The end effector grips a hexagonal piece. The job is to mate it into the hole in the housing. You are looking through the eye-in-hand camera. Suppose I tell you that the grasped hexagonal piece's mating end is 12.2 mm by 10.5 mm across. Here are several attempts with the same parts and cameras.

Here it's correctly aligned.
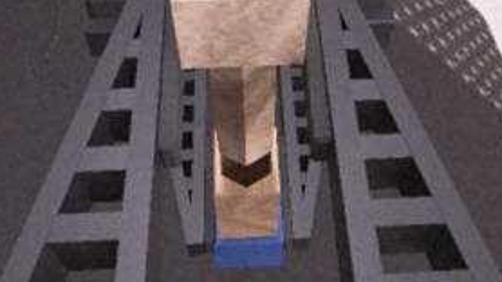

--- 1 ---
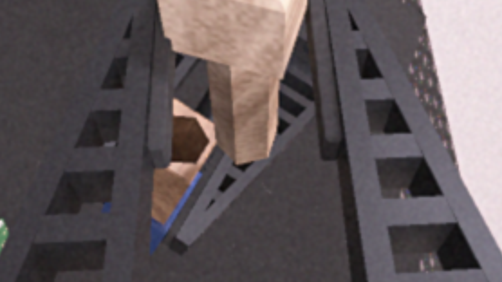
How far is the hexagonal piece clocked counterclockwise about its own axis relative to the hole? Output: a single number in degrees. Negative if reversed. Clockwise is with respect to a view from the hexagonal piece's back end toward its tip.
9
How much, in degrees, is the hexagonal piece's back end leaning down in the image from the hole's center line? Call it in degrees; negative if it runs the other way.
0
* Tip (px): (246, 136)
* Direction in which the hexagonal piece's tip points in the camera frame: [-0.02, 0.62, 0.78]
